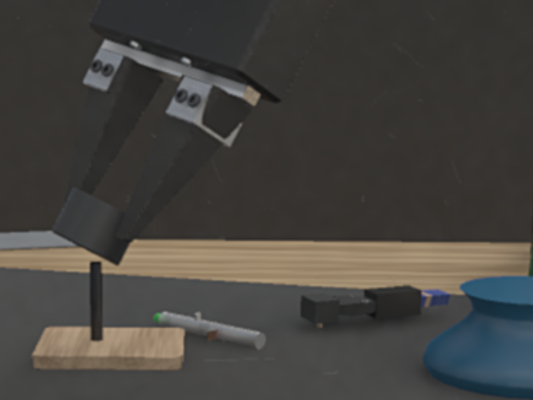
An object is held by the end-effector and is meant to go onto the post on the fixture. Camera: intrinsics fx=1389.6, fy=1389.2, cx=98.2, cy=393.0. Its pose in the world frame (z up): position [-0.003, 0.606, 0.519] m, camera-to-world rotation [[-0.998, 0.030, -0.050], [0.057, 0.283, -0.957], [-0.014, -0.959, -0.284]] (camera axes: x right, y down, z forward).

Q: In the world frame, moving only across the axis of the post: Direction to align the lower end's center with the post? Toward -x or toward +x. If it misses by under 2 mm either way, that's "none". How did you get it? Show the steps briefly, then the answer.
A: Move to the right ≈ 4.6 mm, along [-1.00, 0.05, 0.00]
Move away from the viewer ≈ 10.3 mm, along [-0.05, -1.00, 0.00]
x: 4.6 × -1.0 + 10.3 × -0.05 = -5.1 mm
So: -x
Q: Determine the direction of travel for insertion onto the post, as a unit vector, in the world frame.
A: [0.00, 0.00, -1.00]
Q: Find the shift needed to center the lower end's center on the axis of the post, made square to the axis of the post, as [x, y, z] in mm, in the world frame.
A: [-5.1, -10.1, 0.0]
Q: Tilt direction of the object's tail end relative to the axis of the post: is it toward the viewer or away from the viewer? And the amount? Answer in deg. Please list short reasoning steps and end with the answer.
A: If it were straight, the object would be seen about 79° from end-on
It's seen about 90° from end-on
Its tail end leans 90 - 79 = 11° away from the viewer, so its lower end points toward the viewer
So: 11° away
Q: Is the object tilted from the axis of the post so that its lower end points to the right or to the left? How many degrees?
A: 28° left
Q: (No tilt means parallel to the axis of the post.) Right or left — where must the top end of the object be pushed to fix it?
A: It must be pushed to the left.
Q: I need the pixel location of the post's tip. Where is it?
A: (95, 262)
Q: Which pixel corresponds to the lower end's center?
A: (84, 249)
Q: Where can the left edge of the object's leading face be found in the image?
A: (50, 231)
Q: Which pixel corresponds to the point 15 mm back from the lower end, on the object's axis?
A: (100, 217)
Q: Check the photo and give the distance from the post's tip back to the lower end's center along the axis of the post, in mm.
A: 7.7
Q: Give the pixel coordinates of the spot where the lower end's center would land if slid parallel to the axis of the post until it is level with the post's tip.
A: (84, 267)
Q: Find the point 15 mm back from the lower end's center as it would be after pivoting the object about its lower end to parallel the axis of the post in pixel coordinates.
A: (84, 213)
